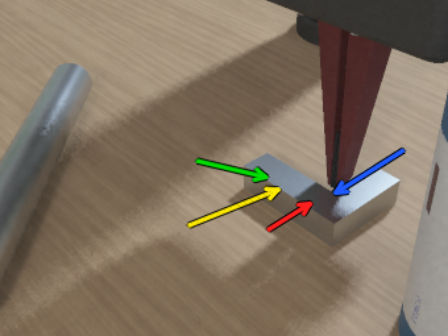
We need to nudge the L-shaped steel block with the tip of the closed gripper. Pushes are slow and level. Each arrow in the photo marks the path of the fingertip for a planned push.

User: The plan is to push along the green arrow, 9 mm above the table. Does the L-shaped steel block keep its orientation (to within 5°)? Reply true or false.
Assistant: true
